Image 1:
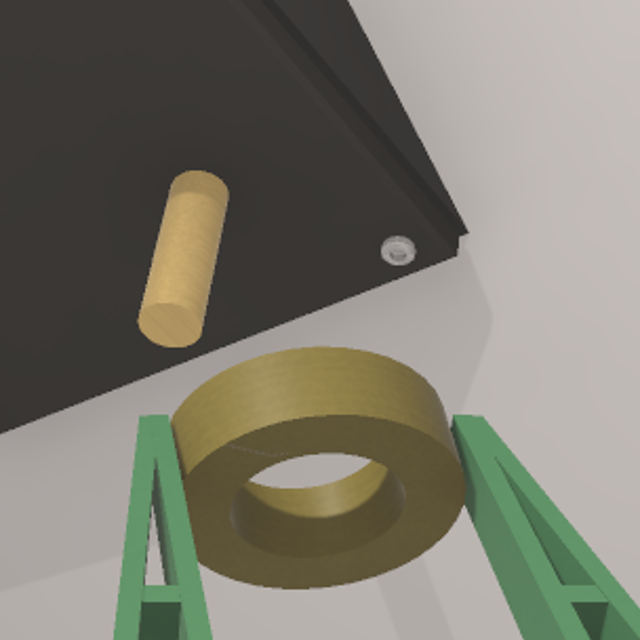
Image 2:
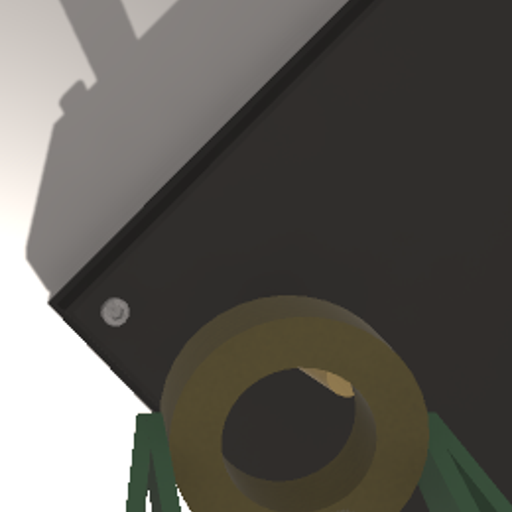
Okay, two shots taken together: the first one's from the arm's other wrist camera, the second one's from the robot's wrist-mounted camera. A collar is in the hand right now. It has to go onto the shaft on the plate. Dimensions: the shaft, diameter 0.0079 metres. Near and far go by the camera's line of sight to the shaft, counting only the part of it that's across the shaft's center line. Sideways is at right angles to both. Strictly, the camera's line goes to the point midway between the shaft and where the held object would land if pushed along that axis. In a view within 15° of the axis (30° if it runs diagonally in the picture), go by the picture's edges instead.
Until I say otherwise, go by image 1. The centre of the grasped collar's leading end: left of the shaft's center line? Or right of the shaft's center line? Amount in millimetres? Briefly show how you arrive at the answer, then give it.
Leading end at (303, 438), shaft at (169, 325)
Gap along the axis ≈ 13.1 mm
Pushed straight on, it lands at (313, 353)
Its miss has a component of 146.3 px right
Scale that way ≈ 8.38 px/mm
Offset = 146.3 / 8.38 = 17.5 mm
Answer: Right, 17.5 mm
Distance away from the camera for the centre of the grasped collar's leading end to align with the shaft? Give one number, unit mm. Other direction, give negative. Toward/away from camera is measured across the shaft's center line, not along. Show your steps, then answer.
Image 1: leading end at (303, 438), shaft at (169, 325)
Image 2: leading end at (282, 412), shaft at (351, 370)
Let g be the gap along the axis, d the offset away from image 1's camera, and s the offset to the right in image 1
s ≈ 17.5 mm
In image 1 it looks 9.0 mm out along the axis: 0.74 g + 0.68 d - 0.04 s = 9.0
In image 2 it looks -4.4 mm out along the axis: 0.58 g - 0.44 d - 0.68 s = -4.4
Solving: g = 13.0 mm, d = 0.1 mm
Answer: -0.1
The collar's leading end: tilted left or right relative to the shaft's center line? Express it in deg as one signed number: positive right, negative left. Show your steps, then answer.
Leading end at (303, 438)
10 mm back along its center line: (318, 511)
If it were straight, that would be at (294, 509)
The difference has a component of 24.0 px right
At about 9.46 px/mm, that's 24.0 / 9.46 = 2.5 mm
Its tail end leans asin(2.5 / 10) = 14° that way, so its leading end points left
Answer: -14
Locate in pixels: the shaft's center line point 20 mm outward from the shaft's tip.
(141, 453)
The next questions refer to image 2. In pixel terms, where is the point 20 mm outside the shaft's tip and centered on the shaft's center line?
(431, 420)
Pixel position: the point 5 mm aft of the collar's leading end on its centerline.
(290, 427)
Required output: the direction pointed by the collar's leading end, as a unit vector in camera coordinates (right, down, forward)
[0.00, -0.20, 0.98]
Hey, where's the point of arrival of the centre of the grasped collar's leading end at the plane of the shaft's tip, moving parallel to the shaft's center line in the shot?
(238, 379)
